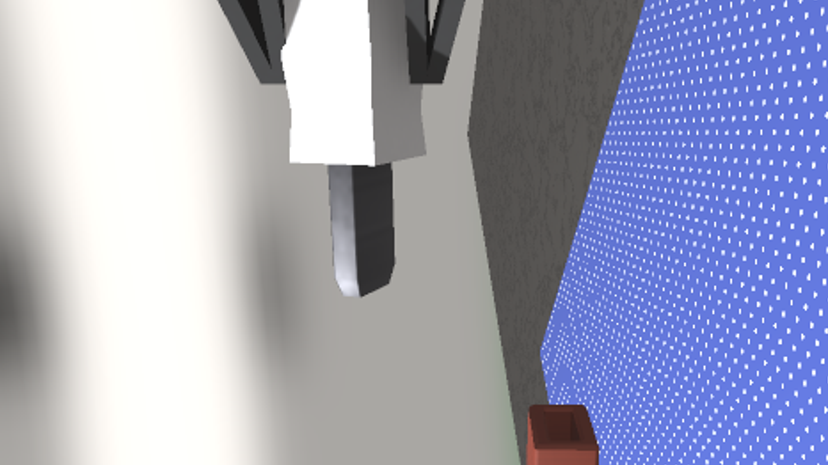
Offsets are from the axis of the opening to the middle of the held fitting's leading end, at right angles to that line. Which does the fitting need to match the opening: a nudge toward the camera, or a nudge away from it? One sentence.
It needs a nudge toward the camera.

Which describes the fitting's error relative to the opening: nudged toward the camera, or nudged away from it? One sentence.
It's nudged away from the camera.

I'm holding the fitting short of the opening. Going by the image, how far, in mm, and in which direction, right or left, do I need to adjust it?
19.0 mm, right

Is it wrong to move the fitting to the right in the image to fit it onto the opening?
No
